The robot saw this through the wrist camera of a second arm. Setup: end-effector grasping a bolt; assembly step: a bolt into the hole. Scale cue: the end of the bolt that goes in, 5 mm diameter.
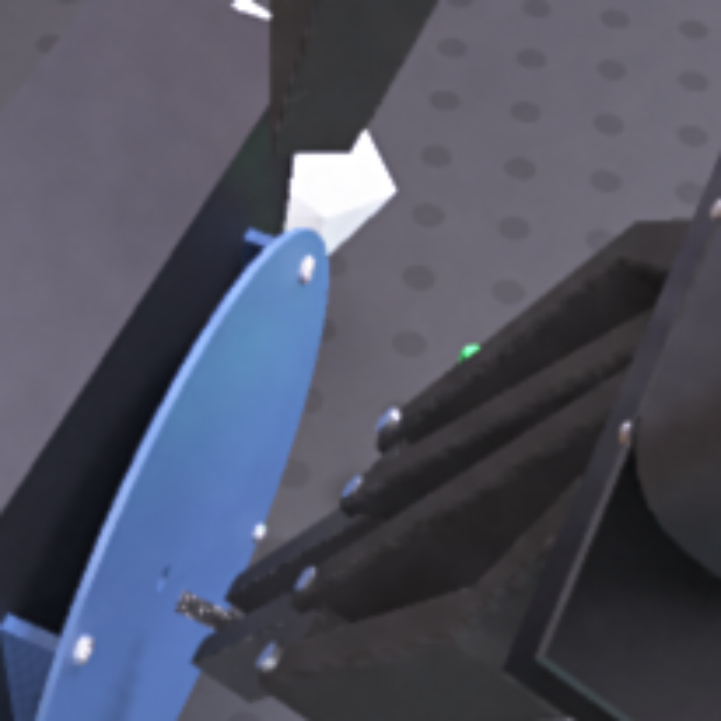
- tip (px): [179, 600]
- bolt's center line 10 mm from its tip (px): [224, 622]
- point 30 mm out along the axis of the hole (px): [300, 637]
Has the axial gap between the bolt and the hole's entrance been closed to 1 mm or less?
no
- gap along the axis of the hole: 5.3 mm
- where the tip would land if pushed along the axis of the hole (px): [156, 590]
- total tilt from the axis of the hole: 2°
